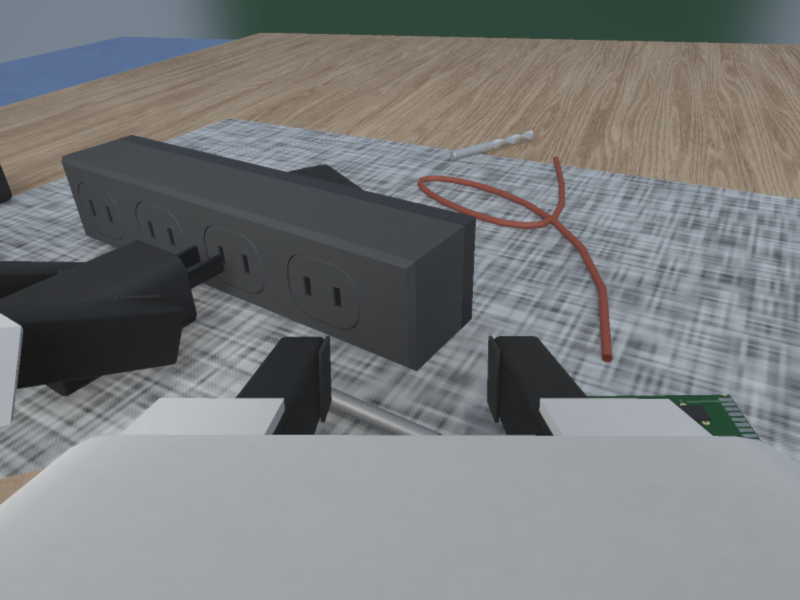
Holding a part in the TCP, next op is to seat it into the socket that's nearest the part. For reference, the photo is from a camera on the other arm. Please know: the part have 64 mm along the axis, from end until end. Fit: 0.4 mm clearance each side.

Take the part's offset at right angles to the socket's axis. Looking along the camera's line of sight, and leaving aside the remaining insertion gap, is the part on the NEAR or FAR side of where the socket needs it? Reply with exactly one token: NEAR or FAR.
FAR
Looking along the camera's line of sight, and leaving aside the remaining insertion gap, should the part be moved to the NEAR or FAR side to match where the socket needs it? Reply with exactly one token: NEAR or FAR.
NEAR
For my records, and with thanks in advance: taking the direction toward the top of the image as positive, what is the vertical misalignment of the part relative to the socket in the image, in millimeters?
+4.5 mm
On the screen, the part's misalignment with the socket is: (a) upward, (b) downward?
(a) upward
